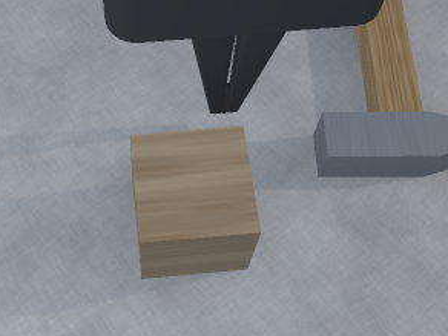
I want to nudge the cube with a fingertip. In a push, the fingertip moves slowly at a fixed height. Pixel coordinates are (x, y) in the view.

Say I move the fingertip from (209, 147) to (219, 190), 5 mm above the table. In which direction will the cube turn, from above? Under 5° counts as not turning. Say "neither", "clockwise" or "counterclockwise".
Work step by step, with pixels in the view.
In the view, it goes mostly down.
The center of mass is at (190, 204). Projected to the push's height, it's at (188, 221).
The push's line passes right of the center of mass.
Pushing down, right of the center of mass, turns it clockwise.
Answer: clockwise
